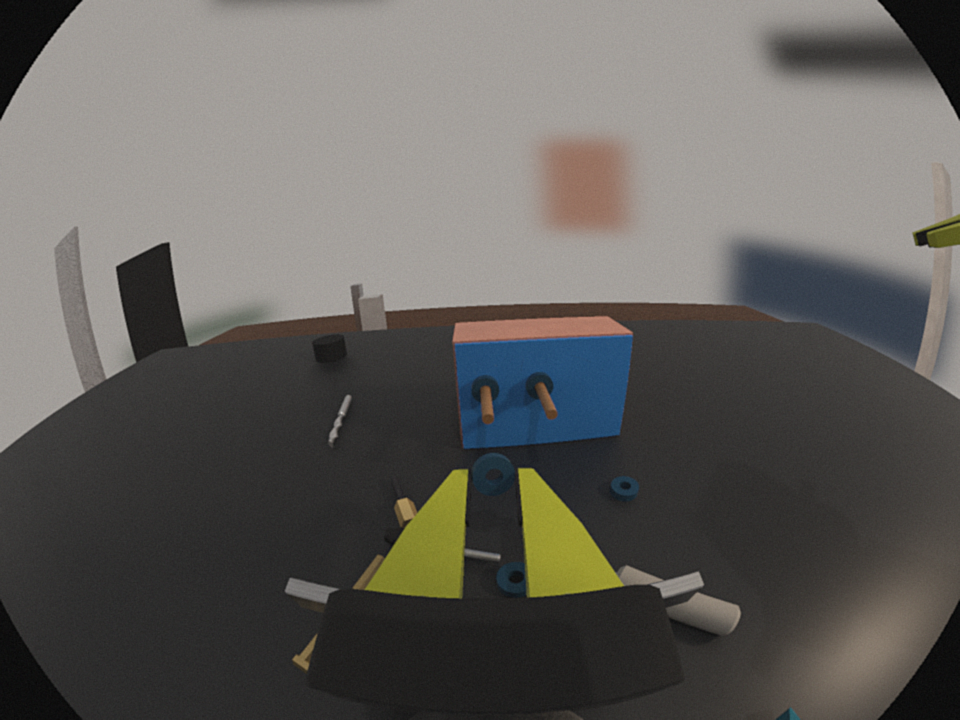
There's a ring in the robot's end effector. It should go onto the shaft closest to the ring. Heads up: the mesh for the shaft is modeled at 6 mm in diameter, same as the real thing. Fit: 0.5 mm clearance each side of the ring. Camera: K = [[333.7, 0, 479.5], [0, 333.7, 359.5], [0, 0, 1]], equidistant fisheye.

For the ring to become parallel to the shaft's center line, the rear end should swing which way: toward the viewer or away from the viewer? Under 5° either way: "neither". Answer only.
away
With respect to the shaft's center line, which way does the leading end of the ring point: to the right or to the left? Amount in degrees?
left, 8°
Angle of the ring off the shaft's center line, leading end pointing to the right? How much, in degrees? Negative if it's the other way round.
-8
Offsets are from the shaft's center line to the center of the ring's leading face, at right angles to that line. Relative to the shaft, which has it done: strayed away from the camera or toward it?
toward
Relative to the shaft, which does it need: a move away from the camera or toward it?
away
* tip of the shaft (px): (488, 419)
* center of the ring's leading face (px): (491, 472)
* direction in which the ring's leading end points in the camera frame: [-0.15, -0.05, 0.99]
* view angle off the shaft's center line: 31°
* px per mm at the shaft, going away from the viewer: 1.7
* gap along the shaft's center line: 43.1 mm
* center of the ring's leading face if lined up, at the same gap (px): (493, 473)
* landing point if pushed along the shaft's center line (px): (487, 417)
